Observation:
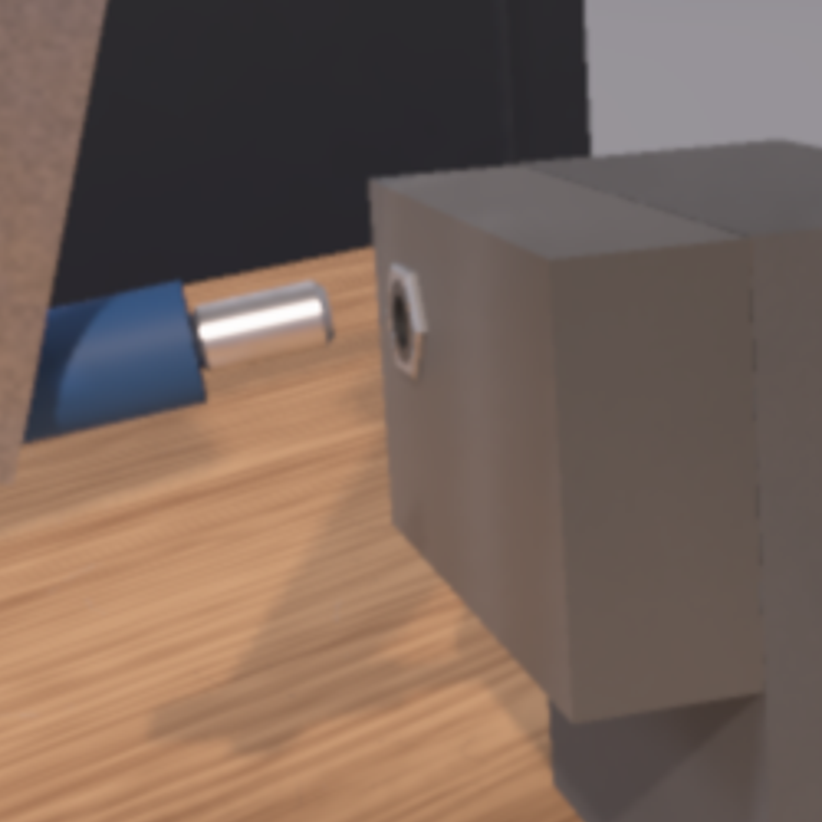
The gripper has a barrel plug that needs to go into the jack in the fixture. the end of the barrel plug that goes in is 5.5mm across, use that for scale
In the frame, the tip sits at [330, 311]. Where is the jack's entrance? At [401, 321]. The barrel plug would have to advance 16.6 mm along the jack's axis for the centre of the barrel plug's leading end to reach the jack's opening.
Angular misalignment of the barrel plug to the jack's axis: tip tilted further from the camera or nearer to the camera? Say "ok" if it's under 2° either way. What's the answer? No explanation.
Nearer
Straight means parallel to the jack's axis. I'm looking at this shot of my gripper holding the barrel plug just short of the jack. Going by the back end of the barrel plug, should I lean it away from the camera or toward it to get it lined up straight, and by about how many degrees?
Toward the camera, 10°
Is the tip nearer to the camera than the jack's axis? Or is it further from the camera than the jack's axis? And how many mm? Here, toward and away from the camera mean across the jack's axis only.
45 mm nearer
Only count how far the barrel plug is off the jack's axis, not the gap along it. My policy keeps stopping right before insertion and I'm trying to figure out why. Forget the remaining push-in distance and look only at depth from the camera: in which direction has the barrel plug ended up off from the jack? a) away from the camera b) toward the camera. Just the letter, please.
b
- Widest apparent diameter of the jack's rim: 57 px
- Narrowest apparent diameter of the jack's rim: 13 px
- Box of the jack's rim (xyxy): [393, 293, 408, 350]
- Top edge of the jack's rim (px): [397, 293]
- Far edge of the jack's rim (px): [394, 322]
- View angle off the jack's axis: 76°
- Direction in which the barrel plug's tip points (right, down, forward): [0.97, -0.22, 0.08]
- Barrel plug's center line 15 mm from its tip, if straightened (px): [141, 332]
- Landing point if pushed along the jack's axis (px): [528, 289]
